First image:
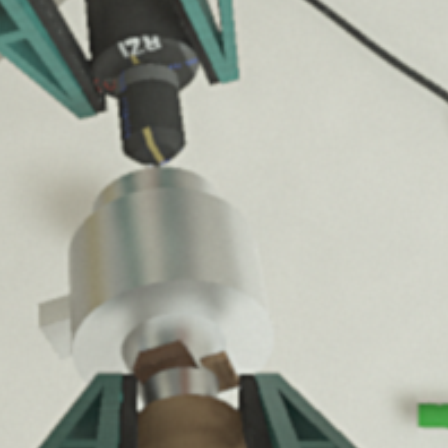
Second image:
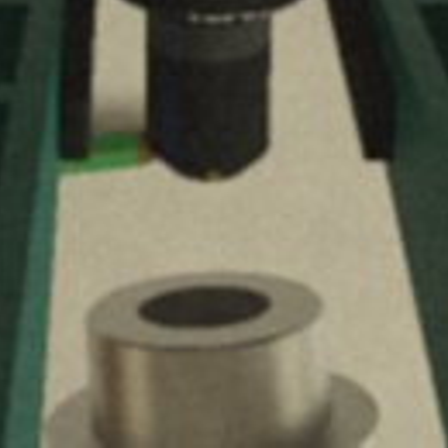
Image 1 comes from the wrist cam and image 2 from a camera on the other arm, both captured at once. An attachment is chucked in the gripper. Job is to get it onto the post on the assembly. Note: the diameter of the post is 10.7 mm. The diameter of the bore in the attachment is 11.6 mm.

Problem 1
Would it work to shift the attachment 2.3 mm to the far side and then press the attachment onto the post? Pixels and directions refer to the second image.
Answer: Not yet. Swing the attachment's rear end 4° left and 14° to the far side, pivoting on its leading end. Then make that move, and guide it straight on.
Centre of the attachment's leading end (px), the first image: (156, 213)
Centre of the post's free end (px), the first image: (155, 155)
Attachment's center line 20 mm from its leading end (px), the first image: (169, 311)
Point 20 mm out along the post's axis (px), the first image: (167, 264)
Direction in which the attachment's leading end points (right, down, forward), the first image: [-0.09, -0.66, 0.75]
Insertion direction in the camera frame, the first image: [-0.10, -0.83, 0.56]
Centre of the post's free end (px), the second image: (207, 162)
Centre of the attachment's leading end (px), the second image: (204, 306)
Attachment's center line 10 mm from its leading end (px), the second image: (212, 428)
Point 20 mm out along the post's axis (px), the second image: (206, 377)
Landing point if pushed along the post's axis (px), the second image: (204, 175)
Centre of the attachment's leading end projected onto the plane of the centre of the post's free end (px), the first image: (149, 148)
